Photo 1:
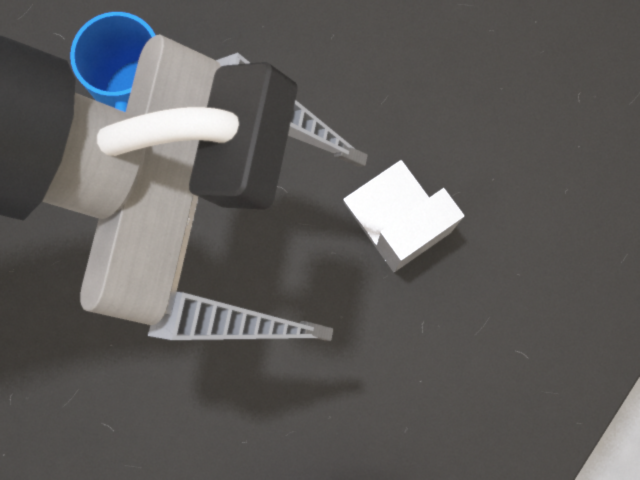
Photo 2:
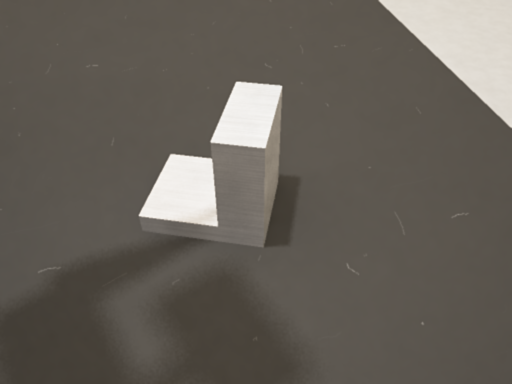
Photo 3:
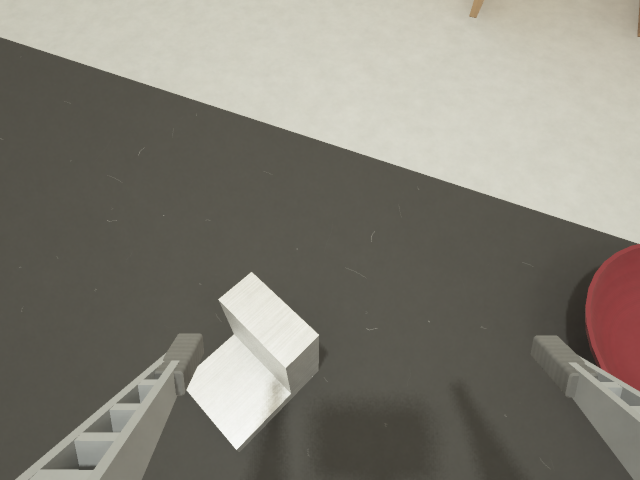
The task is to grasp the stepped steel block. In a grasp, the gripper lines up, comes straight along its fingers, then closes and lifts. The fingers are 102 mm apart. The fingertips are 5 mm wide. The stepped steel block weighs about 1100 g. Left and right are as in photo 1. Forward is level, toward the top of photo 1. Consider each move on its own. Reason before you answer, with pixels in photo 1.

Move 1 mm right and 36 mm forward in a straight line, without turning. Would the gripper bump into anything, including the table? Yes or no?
Path of the gripper's tip: (346, 245) to (347, 189)
Height above the table: 170 mm to 170 mm
Nothing is in the way.
Answer: No

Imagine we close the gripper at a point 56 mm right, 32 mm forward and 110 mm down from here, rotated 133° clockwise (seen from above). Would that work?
Open fingertips: (377, 174) and (458, 283)
Their height above the table: 61 mm
Way in: clear.
The fingers overlap it by 17 mm from their tips.
Width at the pads: 25 mm
Once gripped, the pads press on it head-on.
Weight: about 1100 g
Center of mass: (410, 225)
The pads can hold that.
Answer: Yes.

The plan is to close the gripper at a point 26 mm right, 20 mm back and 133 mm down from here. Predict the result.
Open fingertips: (364, 366) and (389, 236)
Their height above the table: 37 mm
Way in: a finger hits the stepped steel block at (384, 233).
Answer: A finger hits the stepped steel block on the way in.
